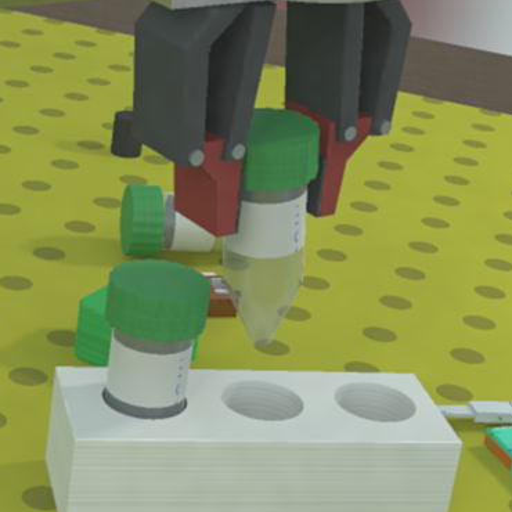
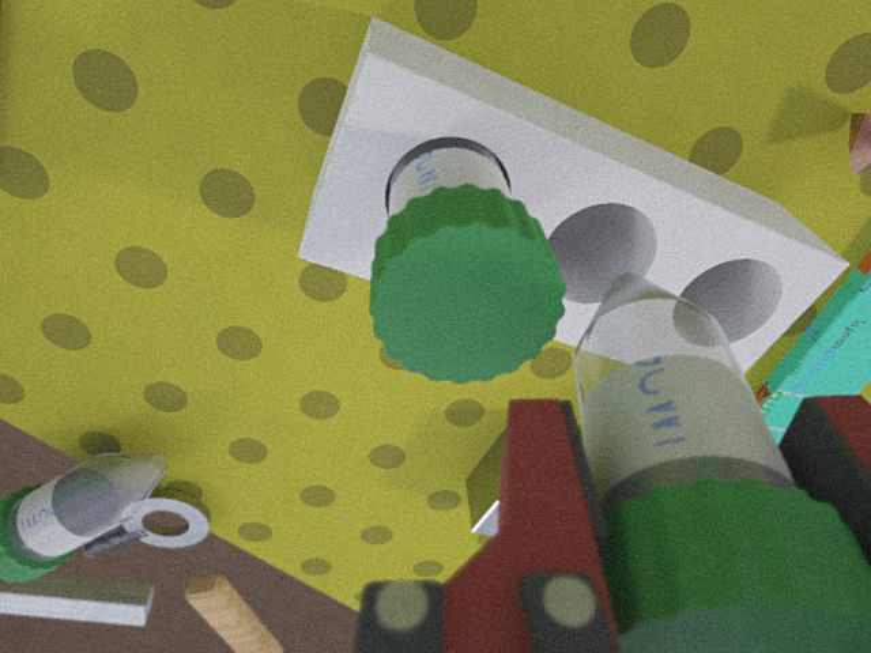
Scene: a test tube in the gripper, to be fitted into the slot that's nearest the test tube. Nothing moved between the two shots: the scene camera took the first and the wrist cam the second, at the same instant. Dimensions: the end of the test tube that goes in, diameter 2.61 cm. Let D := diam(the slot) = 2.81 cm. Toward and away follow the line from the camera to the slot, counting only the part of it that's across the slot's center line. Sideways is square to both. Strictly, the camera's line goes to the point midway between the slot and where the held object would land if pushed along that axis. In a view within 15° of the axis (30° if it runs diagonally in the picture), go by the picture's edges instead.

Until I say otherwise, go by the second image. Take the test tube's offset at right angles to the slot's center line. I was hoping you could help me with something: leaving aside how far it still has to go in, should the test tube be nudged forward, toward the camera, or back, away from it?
back
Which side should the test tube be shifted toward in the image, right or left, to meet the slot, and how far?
Left, 2 mm
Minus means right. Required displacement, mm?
2 mm
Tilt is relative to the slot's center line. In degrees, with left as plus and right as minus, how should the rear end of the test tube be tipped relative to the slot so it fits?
-8°
